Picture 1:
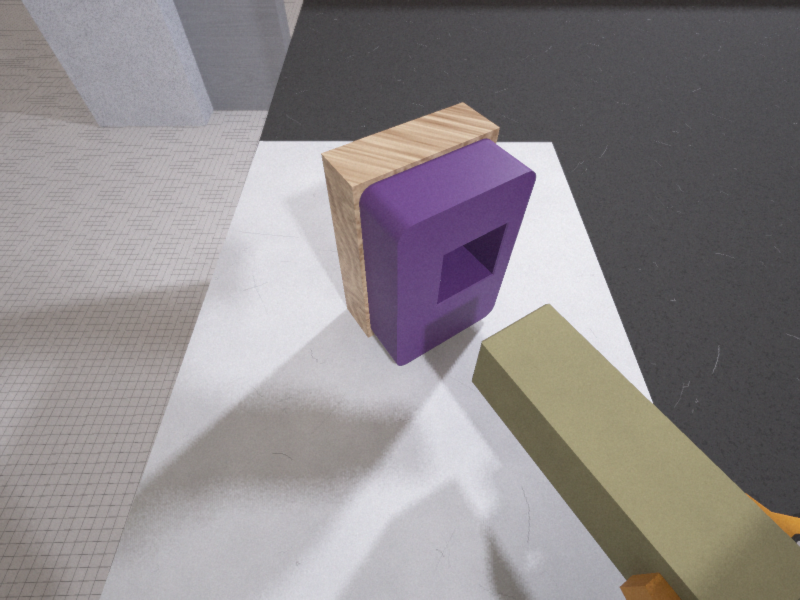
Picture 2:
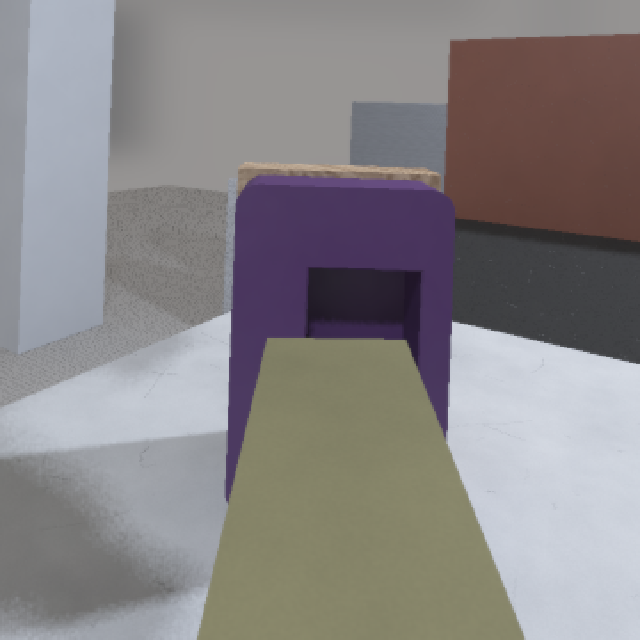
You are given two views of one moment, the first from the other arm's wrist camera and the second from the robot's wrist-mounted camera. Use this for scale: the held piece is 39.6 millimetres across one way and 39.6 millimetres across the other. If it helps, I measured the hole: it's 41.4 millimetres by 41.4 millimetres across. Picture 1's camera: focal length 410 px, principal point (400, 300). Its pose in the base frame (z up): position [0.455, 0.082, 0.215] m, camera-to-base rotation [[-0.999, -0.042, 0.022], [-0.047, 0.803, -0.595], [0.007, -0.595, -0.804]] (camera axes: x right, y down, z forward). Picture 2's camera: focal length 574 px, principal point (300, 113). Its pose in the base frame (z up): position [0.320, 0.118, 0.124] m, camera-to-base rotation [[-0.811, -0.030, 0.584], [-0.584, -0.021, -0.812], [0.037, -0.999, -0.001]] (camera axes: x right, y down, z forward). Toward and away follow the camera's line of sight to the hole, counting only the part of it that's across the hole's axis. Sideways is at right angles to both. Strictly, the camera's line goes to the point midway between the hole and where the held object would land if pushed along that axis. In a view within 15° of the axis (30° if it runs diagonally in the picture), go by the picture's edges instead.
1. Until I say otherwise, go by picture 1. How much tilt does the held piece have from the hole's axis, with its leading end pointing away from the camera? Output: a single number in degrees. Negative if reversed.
+2

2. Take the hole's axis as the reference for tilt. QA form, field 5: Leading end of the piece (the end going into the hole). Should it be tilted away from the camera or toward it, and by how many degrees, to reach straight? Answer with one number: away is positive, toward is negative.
-2°

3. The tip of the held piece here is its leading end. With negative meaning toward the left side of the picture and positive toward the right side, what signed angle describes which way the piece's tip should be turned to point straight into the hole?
-2°

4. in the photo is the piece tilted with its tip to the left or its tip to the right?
right

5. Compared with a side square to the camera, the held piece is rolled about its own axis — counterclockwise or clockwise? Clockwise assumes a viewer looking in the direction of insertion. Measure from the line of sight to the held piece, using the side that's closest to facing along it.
Clockwise

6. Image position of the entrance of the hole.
(471, 266)

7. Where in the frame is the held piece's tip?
(506, 342)

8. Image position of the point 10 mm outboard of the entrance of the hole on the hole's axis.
(483, 278)

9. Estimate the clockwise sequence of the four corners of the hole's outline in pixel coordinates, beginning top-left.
(444, 255), (508, 223), (493, 274), (437, 305)

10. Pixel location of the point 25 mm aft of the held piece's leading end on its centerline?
(542, 382)

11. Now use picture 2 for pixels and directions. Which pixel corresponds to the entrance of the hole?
(363, 327)

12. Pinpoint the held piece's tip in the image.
(336, 405)

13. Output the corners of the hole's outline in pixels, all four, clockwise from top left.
(308, 268), (421, 272), (417, 385), (304, 382)

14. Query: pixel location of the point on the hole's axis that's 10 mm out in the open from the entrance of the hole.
(366, 338)

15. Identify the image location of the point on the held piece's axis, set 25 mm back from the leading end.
(339, 456)

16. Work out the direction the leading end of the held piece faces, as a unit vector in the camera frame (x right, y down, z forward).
[0.03, 0.01, 1.00]

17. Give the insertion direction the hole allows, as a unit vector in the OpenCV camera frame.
[-0.01, 0.00, 1.00]

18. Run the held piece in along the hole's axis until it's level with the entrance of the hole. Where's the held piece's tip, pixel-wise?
(327, 343)

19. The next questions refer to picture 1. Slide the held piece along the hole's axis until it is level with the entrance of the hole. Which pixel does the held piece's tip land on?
(451, 283)

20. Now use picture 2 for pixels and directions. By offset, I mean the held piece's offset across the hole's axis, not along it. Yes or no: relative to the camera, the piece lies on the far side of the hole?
Yes

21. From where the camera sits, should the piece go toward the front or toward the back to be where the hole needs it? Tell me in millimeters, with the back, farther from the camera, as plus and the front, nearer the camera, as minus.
-3.0 mm
